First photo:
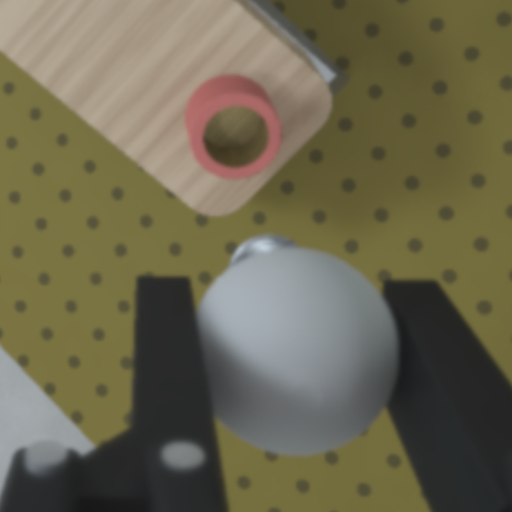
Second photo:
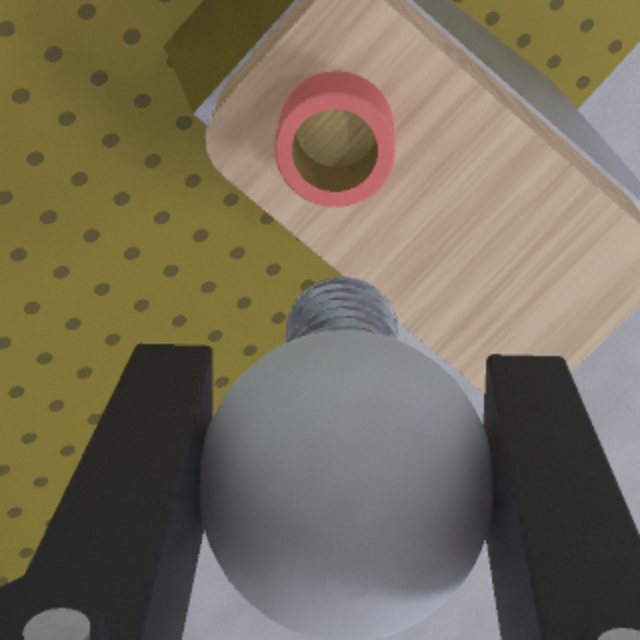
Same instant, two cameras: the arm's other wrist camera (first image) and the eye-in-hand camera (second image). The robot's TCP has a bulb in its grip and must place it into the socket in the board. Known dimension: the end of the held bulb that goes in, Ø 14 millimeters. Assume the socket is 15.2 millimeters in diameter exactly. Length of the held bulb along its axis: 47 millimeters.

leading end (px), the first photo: [268, 270]
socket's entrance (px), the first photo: [235, 137]
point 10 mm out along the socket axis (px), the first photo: [241, 152]
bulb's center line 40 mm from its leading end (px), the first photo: [300, 376]
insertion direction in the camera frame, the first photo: [0.02, -0.35, 0.94]
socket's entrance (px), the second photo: [334, 150]
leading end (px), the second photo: [341, 323]
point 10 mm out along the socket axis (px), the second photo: [333, 168]
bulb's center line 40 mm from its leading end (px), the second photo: [347, 534]
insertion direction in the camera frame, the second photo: [0.03, -0.24, 0.97]
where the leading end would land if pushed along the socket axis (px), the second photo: [348, 152]
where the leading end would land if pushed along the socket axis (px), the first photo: [225, 135]

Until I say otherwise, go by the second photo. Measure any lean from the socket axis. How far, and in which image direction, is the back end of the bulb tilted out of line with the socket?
2° to the right

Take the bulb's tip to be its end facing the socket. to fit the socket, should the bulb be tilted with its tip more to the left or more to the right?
right

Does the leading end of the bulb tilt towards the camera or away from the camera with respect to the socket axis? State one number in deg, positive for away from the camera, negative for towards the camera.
-4
